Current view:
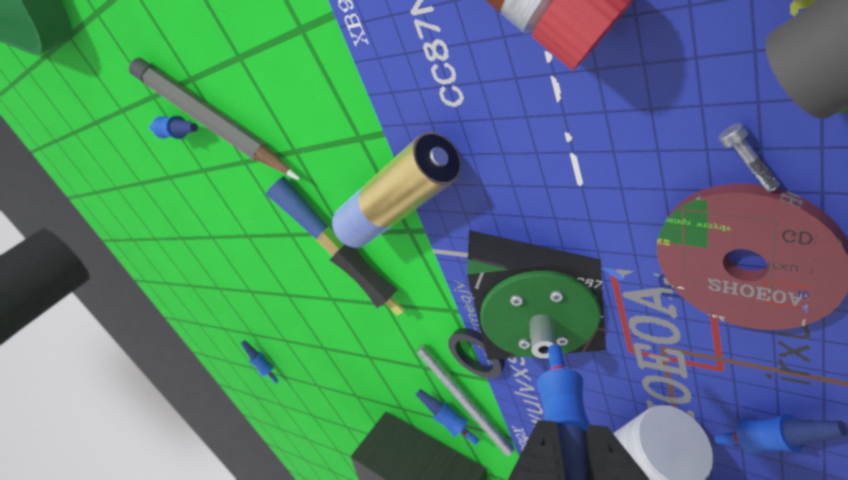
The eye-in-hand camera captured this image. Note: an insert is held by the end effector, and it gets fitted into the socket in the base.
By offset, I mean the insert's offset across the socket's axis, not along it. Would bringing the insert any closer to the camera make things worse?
Yes
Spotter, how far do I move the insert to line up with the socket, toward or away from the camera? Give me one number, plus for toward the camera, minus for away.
-31 mm
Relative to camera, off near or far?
Near
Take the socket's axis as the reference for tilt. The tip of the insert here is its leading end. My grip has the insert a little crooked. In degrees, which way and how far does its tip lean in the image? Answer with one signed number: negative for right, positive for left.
1.8°
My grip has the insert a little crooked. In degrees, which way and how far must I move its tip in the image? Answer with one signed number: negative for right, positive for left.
-1.8°
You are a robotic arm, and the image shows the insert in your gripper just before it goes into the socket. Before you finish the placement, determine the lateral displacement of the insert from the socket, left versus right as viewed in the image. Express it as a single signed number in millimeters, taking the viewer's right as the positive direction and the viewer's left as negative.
+3 mm
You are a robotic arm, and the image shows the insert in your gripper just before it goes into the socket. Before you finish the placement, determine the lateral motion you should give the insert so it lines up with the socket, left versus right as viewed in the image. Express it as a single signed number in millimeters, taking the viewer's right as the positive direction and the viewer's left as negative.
-3 mm
